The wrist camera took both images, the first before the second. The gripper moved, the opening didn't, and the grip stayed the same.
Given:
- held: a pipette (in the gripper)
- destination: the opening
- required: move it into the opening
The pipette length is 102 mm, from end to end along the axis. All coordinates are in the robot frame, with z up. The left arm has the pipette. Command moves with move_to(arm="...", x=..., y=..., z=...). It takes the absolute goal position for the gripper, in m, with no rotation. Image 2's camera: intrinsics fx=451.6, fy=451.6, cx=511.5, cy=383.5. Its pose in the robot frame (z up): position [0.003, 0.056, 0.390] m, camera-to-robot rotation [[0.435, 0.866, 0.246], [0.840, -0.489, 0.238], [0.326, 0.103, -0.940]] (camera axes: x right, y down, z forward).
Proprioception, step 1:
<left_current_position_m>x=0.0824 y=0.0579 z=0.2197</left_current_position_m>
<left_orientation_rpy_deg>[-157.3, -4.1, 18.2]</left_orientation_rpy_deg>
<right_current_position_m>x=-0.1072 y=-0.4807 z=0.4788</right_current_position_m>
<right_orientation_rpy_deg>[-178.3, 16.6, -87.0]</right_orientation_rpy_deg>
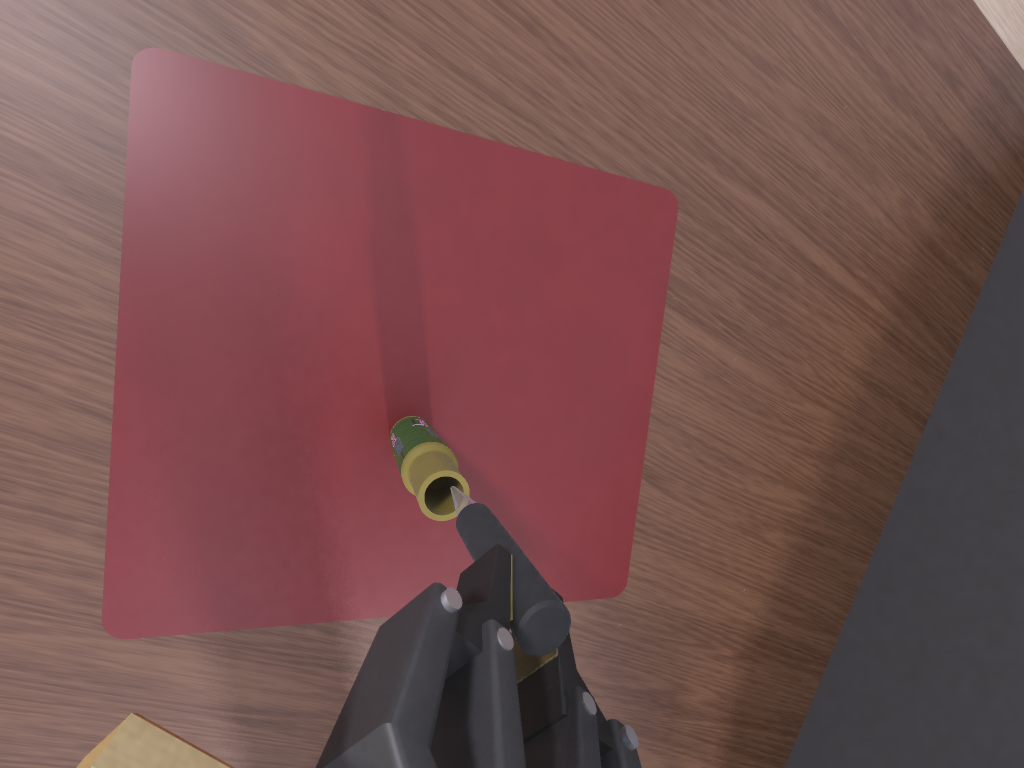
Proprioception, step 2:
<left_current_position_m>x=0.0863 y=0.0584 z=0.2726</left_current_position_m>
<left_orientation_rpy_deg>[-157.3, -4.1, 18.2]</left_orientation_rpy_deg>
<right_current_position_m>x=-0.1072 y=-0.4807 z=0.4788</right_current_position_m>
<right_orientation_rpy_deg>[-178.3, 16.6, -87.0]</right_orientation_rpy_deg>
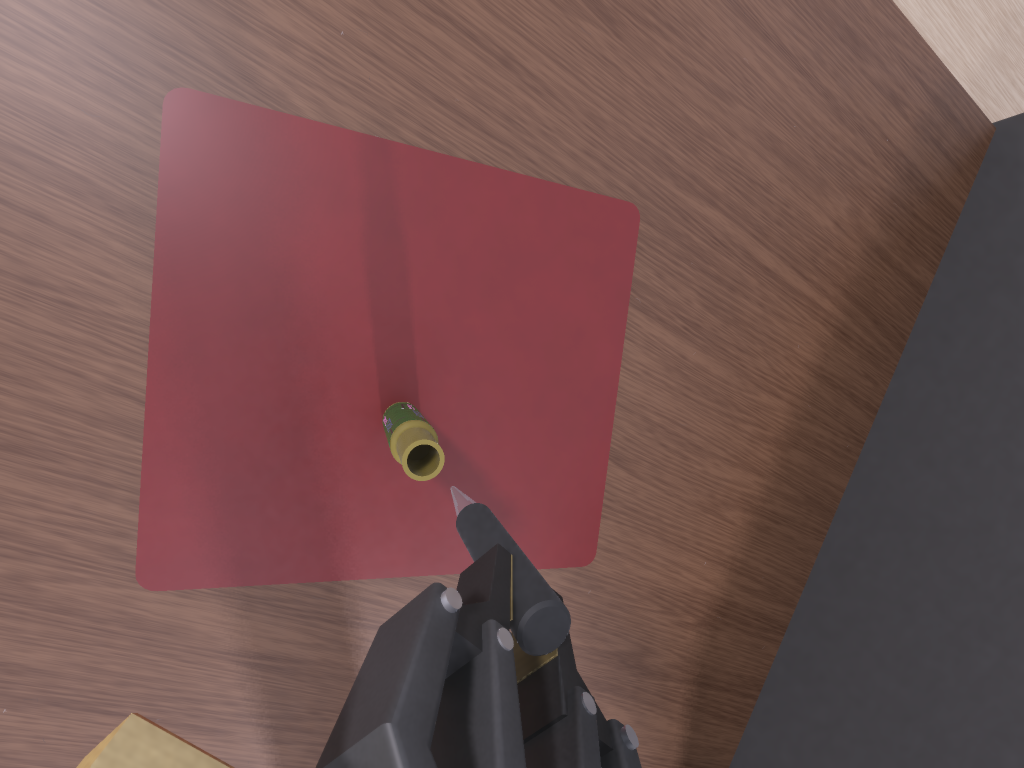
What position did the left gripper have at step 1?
x=0.0824 y=0.0579 z=0.2197
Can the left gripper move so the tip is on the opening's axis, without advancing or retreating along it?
move_to(arm="left", x=0.0872, y=0.0529, z=0.2726)
